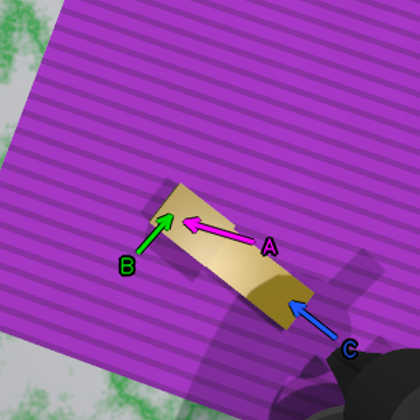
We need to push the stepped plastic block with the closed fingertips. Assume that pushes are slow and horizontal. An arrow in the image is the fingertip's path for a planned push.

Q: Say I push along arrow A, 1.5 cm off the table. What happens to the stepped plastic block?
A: It slides, and turns counterclockwise by about 15° (seen from above).
